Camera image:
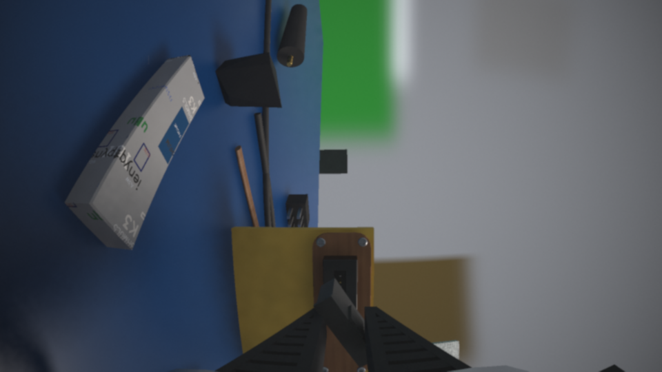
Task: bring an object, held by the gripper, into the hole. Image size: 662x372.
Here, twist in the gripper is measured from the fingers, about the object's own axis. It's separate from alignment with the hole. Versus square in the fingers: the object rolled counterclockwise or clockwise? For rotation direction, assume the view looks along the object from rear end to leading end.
Counterclockwise
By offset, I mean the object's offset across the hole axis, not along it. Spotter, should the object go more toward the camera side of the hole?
No
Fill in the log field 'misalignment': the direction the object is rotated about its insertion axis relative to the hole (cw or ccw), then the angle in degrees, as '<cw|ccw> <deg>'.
ccw 32
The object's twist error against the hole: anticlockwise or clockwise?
The twist error is anticlockwise.
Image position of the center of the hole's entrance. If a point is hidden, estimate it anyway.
(340, 293)
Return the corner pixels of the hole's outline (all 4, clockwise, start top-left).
(334, 270), (346, 270), (346, 314), (334, 314)
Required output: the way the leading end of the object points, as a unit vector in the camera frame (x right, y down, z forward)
[0.04, 0.01, 1.00]
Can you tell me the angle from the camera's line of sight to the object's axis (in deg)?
23°
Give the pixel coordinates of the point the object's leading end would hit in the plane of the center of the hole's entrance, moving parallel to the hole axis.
(346, 270)
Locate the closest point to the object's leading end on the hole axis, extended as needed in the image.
(337, 337)
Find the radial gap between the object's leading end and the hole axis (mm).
14.6 mm
